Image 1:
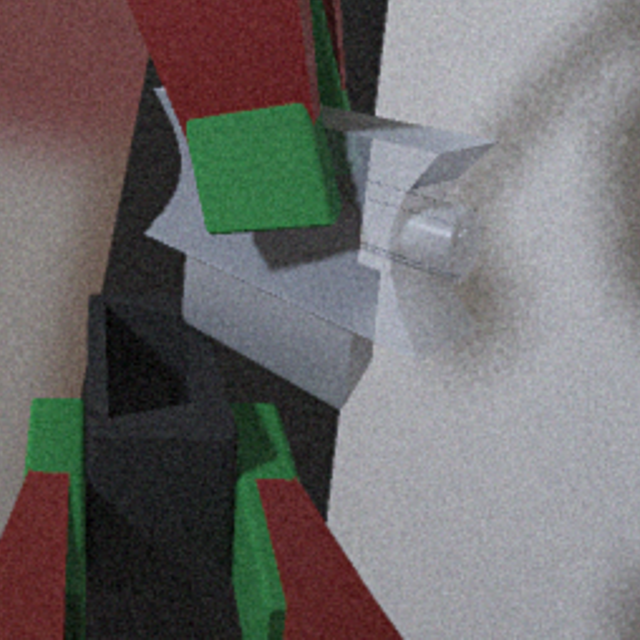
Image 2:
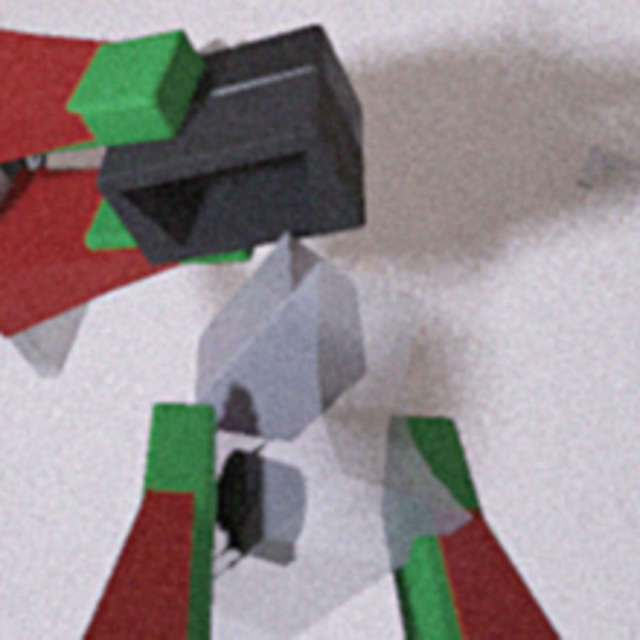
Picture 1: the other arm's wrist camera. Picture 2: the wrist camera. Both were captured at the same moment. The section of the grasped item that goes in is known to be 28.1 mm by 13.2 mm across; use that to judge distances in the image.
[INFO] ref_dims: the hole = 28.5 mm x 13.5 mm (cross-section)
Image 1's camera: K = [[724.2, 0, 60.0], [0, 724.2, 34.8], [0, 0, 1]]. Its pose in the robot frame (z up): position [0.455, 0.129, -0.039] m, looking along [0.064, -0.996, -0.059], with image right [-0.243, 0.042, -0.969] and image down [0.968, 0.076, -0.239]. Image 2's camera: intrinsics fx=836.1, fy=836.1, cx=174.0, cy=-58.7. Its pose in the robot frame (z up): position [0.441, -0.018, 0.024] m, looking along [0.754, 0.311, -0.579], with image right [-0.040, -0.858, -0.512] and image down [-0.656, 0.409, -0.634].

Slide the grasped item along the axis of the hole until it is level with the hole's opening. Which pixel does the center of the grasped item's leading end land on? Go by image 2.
(280, 292)
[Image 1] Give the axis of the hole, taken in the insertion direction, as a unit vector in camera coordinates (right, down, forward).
[0.00, 0.99, 0.17]
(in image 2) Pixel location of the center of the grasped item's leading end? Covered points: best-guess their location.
(279, 298)
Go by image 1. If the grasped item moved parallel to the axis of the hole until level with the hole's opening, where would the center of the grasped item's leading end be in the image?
(282, 356)
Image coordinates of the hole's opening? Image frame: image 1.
(151, 353)
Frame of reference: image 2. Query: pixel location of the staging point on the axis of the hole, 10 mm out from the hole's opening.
(218, 265)
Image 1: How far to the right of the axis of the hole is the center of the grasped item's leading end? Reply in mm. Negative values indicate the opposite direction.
18.7
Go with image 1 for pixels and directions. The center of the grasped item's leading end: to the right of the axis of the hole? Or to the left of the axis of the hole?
right
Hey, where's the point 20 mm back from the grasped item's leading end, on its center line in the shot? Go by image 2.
(286, 438)
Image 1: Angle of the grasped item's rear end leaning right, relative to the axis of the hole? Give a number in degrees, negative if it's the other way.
2
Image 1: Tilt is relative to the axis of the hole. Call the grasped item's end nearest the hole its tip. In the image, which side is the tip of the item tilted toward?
Left
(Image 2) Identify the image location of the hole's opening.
(227, 205)
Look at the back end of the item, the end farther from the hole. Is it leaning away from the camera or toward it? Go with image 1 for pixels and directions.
Away
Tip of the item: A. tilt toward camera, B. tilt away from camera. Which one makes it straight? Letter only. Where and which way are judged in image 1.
B
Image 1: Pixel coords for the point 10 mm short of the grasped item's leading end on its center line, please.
(288, 284)
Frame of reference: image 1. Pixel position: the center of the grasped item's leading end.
(282, 349)
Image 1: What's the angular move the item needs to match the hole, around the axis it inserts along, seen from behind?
39 degrees clockwise
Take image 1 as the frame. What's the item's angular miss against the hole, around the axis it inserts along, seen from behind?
39 degrees counterclockwise
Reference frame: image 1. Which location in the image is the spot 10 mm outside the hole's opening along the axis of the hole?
(153, 290)
